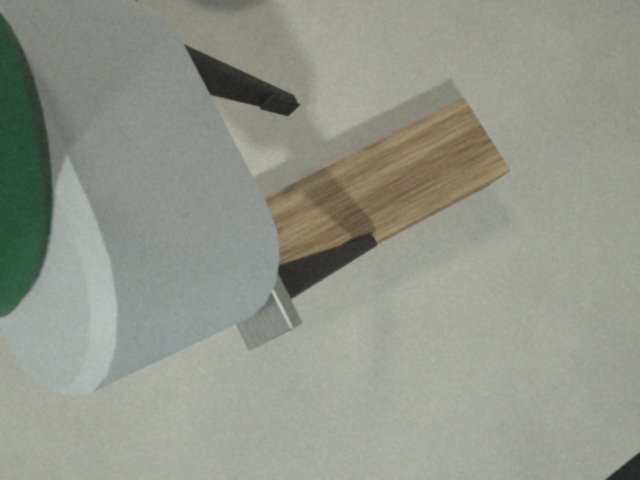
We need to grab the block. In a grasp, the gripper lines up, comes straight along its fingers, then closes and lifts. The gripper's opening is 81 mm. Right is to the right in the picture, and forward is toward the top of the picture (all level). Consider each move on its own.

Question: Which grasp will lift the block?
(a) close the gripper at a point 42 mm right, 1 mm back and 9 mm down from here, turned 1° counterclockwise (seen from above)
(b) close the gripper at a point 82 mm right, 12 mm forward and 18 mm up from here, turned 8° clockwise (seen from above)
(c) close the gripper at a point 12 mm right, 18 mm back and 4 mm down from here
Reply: (a)

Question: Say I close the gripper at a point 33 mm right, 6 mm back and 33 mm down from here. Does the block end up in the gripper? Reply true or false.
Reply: true

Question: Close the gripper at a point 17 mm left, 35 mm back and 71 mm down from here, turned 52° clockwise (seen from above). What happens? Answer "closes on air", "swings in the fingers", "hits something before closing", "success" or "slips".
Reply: hits something before closing

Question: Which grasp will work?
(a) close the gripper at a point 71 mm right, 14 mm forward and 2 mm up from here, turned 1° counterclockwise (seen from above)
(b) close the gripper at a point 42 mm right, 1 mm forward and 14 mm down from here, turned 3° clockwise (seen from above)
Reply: (b)

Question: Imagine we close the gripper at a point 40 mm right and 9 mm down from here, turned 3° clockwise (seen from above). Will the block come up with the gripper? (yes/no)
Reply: yes

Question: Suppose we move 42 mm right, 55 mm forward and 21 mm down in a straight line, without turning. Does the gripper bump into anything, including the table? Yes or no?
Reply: Yes

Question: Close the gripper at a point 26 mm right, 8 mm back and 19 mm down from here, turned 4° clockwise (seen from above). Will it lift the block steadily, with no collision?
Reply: Yes.

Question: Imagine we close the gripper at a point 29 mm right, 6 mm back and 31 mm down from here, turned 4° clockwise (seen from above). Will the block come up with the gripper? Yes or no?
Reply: Yes

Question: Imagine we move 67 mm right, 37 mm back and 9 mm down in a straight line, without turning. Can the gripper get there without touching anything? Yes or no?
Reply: No
